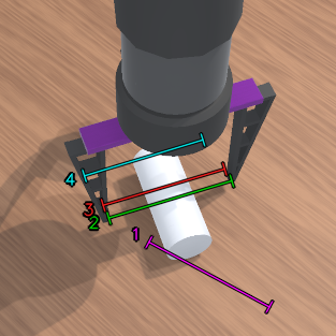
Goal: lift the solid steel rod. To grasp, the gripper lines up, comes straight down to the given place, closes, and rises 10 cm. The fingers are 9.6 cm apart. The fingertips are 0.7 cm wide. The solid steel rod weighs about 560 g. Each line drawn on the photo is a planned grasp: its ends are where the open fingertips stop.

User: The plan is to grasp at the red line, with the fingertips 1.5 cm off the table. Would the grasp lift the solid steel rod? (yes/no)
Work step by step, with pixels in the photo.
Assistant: Open fingertips: (103, 205) and (224, 169)
Way in: clear.
The fingers overlap it by 1.9 cm from their tips.
Width at the pads: 3.3 cm
Once gripped, the pads press on it head-on.
Weight: about 560 g
Center of mass: (171, 200), 1.3 cm horizontally from the middle of where it's gripped
The pads can hold that.
Answer: yes
